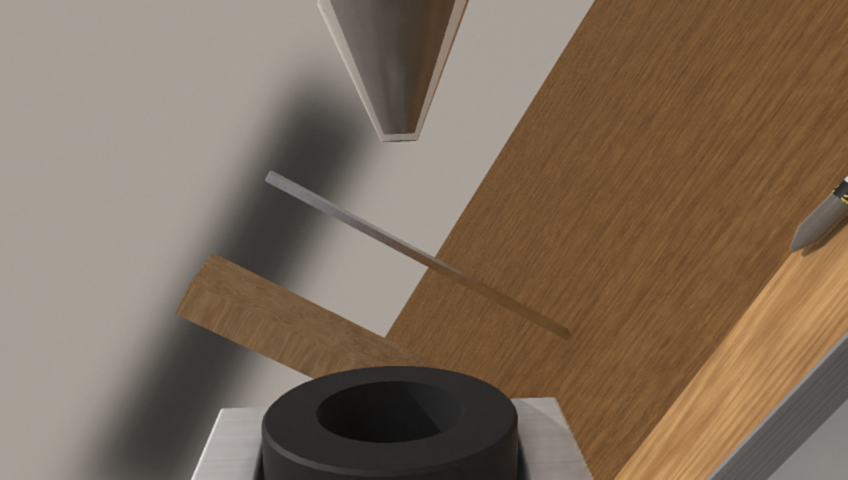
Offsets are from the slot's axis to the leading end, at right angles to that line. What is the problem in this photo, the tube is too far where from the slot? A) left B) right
B

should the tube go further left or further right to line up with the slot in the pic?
further left

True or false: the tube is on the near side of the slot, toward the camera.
False

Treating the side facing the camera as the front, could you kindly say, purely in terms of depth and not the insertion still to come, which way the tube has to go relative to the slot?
Toward the front

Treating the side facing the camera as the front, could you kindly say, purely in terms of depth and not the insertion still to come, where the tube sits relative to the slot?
Behind it
